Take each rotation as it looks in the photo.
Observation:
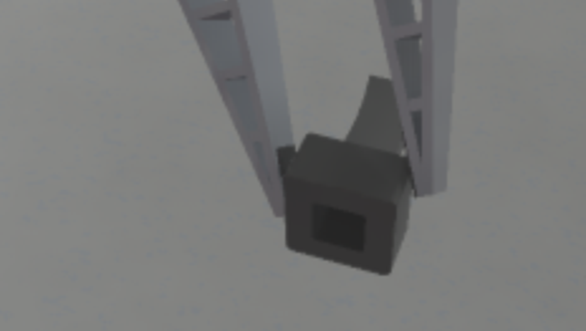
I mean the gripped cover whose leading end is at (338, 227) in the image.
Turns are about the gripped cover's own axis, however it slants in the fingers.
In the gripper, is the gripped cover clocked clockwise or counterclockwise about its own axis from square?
clockwise
